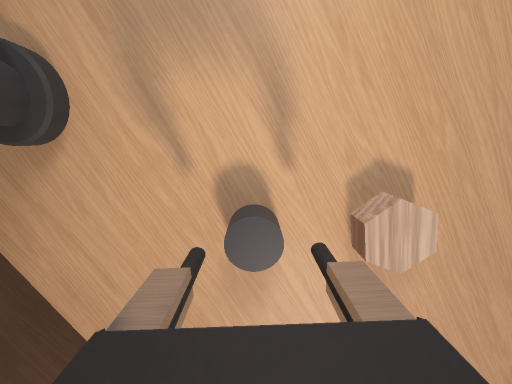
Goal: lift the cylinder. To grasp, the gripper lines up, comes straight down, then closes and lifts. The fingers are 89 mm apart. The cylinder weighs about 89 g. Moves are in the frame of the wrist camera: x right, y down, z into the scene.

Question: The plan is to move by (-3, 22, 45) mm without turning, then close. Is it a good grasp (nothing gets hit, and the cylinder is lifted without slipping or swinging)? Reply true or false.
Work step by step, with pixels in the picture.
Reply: Open fingertips: (213, 260) and (296, 257)
Their height above the table: 17 mm
Way in: clear.
The fingers overlap it by 21 mm from their tips.
They only catch its edge, so the first finger pushes it aside.
Answer: false

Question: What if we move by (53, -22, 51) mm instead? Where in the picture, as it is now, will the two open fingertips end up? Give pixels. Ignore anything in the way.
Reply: (265, 219) and (346, 216)

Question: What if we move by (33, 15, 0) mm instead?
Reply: (244, 270) and (348, 266)
